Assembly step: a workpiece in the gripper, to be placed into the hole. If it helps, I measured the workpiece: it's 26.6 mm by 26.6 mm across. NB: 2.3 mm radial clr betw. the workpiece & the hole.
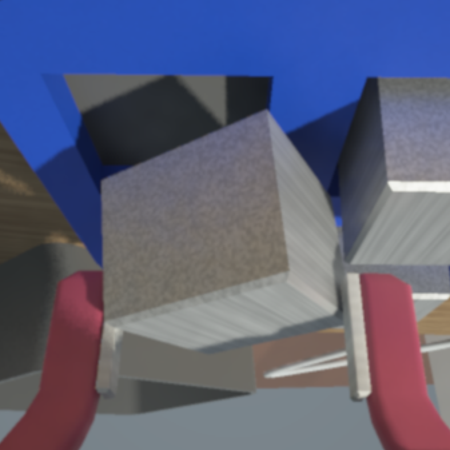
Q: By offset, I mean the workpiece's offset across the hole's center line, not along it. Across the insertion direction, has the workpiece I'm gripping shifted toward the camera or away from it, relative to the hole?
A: It has shifted toward the camera.
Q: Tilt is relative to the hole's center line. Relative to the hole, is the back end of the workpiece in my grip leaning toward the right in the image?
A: Yes
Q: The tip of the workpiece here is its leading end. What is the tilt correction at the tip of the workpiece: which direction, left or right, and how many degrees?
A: Right, 6.1°
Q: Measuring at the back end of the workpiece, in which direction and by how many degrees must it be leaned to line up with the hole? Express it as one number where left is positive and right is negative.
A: +6.1°
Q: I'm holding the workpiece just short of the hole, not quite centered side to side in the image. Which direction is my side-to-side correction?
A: Leftward.
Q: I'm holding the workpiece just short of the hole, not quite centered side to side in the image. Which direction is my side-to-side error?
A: Rightward.
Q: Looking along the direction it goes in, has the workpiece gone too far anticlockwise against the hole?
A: Yes
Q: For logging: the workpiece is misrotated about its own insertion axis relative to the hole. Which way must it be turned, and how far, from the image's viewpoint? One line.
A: clockwise 28.0 degrees
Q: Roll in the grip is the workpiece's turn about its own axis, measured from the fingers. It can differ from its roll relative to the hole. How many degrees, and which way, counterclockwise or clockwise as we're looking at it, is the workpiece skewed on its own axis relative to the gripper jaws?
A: 28.1 degrees counterclockwise
